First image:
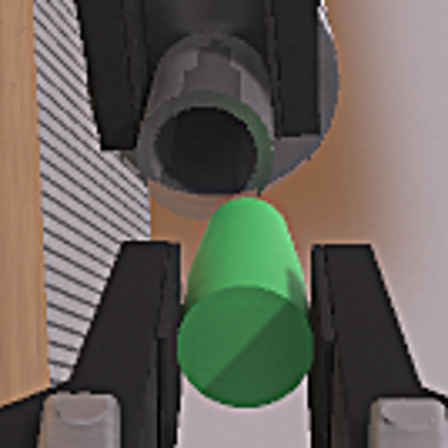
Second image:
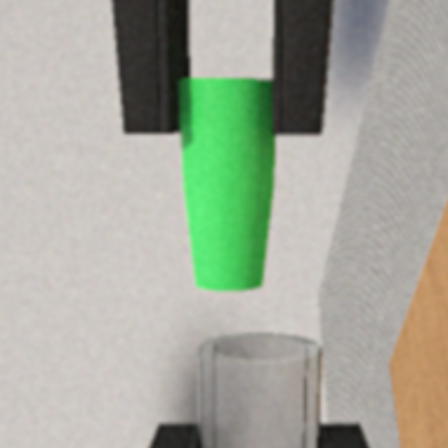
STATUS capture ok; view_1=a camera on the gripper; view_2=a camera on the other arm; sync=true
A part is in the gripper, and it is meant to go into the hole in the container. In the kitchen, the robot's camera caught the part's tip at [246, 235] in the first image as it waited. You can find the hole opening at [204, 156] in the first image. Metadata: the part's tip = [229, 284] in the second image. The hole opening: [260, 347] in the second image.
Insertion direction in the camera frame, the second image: [-0.01, 0.96, 0.29]
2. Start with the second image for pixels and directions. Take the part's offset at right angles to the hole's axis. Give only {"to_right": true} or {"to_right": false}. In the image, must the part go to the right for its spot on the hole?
{"to_right": true}
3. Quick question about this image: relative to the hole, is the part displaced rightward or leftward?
It's displaced leftward.
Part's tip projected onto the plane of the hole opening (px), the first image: [246, 212]
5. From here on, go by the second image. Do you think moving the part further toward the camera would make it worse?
No
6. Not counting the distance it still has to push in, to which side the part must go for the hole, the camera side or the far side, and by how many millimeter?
To the camera side, 10 mm.
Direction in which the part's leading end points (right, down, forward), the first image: [0.02, -0.34, 0.94]
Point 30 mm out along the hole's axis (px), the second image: [261, 162]
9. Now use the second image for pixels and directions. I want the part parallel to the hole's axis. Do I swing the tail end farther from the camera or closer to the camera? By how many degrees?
0°
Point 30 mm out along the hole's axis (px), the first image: [196, 236]
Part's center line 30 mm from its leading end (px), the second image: [228, 104]
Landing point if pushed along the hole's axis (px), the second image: [229, 333]
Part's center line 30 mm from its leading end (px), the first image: [245, 332]
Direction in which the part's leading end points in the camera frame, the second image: [-0.01, 0.96, 0.29]
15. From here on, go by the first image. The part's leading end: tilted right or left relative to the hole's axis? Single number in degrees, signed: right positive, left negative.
0
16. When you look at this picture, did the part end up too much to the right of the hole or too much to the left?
right
